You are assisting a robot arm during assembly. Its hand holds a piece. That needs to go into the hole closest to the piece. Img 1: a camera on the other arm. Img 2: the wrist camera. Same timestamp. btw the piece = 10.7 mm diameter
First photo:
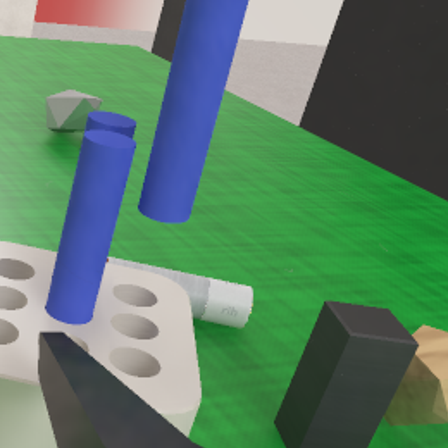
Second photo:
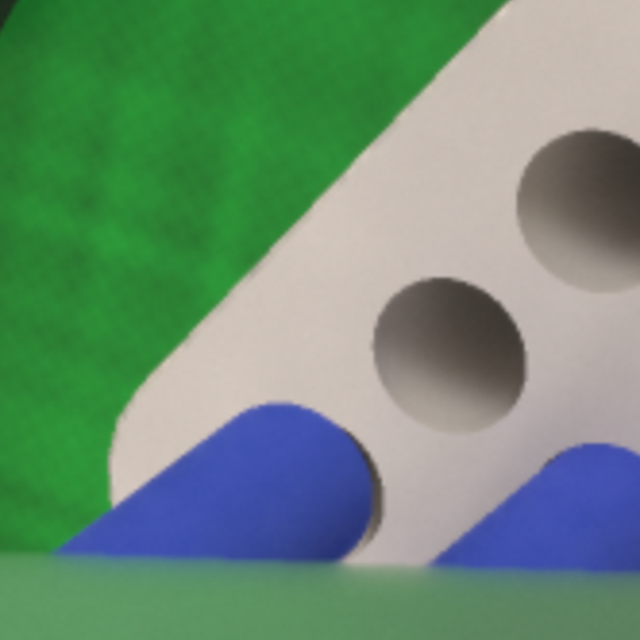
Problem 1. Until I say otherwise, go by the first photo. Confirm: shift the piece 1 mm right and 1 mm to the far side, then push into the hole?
Not yet. Swing the piece's tail end 3° to the far side, pivoting on its tip. Then make that move, and slide it straight in.
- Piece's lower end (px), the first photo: (163, 211)
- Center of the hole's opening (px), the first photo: (134, 326)
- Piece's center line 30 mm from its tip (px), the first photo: (200, 66)
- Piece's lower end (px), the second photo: (288, 487)
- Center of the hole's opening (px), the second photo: (448, 356)
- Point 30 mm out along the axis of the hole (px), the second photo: (259, 491)
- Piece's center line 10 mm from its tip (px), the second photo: (225, 539)
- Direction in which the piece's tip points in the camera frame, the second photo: [0.50, -0.23, 0.83]
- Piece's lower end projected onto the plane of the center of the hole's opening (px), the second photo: (463, 360)
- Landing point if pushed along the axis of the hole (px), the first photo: (130, 326)
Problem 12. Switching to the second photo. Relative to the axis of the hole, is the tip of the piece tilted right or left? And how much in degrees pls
Left, 3°
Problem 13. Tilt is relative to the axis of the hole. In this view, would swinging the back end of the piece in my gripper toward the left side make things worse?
No
